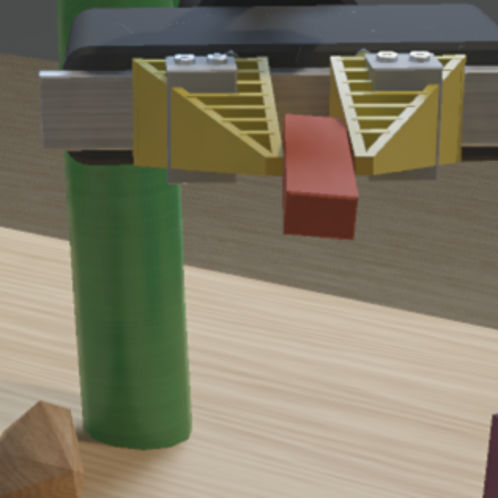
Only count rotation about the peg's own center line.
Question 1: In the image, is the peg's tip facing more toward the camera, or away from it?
Toward

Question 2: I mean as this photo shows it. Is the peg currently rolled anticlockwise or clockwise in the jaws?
Clockwise

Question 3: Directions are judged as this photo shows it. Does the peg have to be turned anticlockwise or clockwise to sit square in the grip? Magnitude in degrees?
4° anticlockwise
